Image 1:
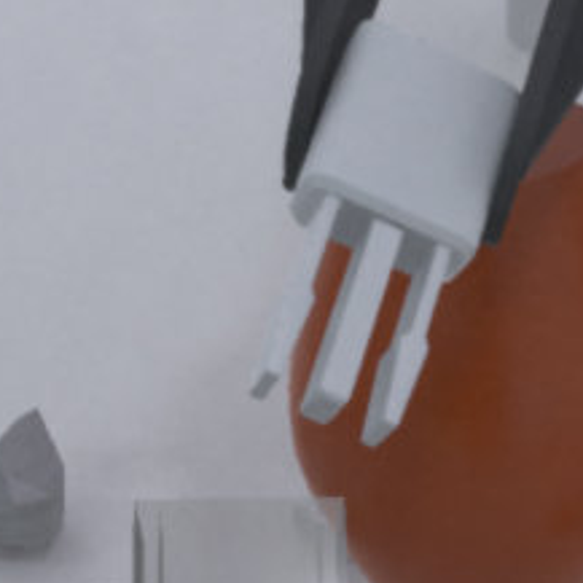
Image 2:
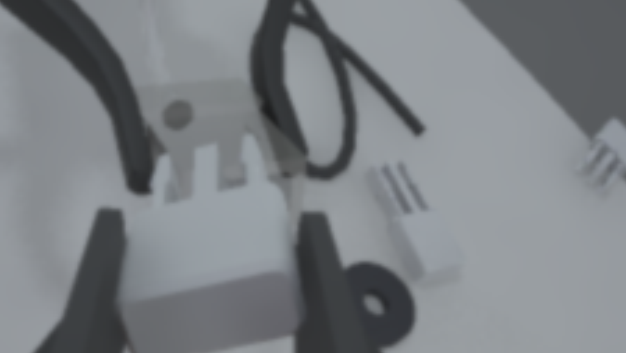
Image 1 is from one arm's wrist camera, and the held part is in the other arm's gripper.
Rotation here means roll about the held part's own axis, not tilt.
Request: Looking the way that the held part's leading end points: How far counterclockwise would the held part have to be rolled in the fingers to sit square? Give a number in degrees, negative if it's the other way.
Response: -15
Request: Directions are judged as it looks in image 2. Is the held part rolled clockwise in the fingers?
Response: No
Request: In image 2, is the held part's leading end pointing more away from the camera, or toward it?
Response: Away
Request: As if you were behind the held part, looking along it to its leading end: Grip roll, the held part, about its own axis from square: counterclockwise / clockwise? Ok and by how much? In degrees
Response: 15° counterclockwise
